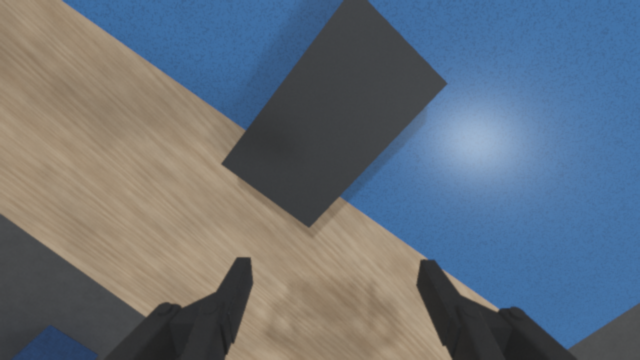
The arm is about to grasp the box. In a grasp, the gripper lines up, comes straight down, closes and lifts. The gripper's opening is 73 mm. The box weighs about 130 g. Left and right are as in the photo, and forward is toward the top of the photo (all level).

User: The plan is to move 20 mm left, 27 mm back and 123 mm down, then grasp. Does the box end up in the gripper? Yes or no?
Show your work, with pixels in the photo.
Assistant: Open fingertips: [264, 202] and [347, 203]
Their height above the table: 21 mm
Way in: clear.
The fingers overlap it by 18 mm from their tips.
They meet a corner or a slope.
That's too steep for friction to hold.
Answer: No

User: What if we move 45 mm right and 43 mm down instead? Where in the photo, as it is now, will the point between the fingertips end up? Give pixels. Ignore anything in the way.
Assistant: [408, 221]

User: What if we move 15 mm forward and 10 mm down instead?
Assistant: [334, 229]

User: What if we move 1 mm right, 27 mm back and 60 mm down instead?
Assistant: [331, 243]

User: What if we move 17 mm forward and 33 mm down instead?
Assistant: [333, 203]

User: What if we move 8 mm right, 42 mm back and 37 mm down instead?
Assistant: [344, 286]

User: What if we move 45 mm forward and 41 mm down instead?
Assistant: [333, 148]

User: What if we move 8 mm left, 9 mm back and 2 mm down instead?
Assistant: [316, 285]

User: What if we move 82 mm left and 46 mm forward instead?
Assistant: [123, 173]
